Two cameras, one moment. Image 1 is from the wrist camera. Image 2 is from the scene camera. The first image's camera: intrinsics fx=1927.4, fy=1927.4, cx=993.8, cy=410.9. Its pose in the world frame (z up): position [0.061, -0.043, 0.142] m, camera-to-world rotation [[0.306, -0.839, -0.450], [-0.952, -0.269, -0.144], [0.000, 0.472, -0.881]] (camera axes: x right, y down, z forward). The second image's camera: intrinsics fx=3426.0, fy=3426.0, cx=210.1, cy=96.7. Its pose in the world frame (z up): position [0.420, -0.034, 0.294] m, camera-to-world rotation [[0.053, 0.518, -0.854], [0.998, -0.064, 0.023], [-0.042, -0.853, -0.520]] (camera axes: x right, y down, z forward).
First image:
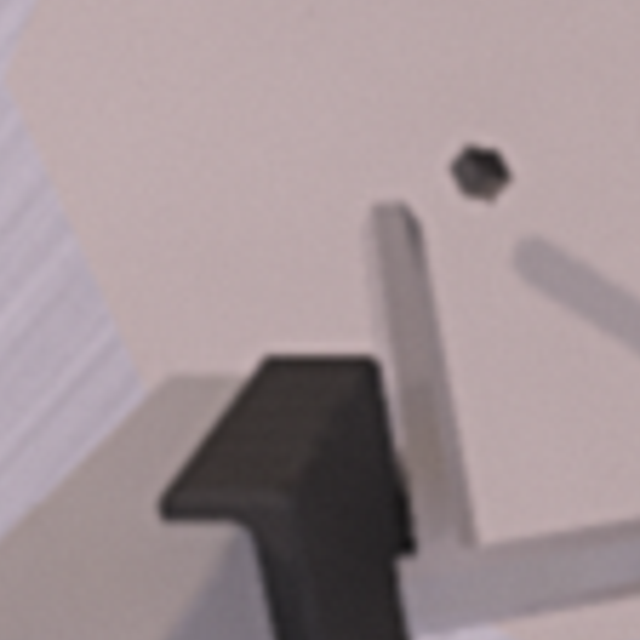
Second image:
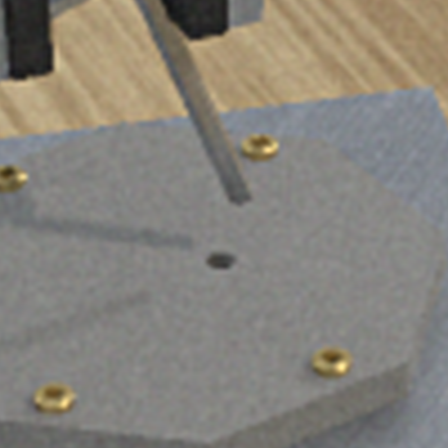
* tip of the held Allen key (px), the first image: (390, 224)
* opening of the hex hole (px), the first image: (480, 173)
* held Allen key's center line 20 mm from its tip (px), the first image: (411, 362)
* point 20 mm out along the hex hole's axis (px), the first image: (407, 287)
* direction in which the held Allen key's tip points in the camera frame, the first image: [-0.32, -0.49, 0.81]
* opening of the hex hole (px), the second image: (221, 260)
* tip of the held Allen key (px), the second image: (242, 198)
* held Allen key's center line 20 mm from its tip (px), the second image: (194, 93)
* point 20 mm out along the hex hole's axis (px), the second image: (215, 146)
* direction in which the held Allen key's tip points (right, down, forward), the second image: [0.35, 0.76, 0.54]
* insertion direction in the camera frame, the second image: [0.04, 0.85, 0.52]
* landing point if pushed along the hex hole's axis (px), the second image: (245, 255)
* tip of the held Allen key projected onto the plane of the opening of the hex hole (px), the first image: (429, 170)
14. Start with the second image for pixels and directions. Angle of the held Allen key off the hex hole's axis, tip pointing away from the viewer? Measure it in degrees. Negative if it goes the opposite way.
3
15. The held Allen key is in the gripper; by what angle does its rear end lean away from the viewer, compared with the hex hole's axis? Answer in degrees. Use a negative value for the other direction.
-3
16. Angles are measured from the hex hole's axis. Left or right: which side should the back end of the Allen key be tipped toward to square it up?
Right
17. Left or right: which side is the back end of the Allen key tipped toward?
Left
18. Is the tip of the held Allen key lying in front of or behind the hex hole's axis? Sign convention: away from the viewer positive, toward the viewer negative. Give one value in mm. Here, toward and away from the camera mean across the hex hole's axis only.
1.0
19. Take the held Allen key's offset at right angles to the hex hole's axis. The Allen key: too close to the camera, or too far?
Too far
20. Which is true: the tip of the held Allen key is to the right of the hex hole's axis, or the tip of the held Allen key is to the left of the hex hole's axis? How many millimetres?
3.6 mm right
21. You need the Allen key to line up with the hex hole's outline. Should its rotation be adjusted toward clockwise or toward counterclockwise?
It should be adjusted toward clockwise.
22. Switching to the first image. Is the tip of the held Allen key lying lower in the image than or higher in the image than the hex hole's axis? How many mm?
0.3 mm higher
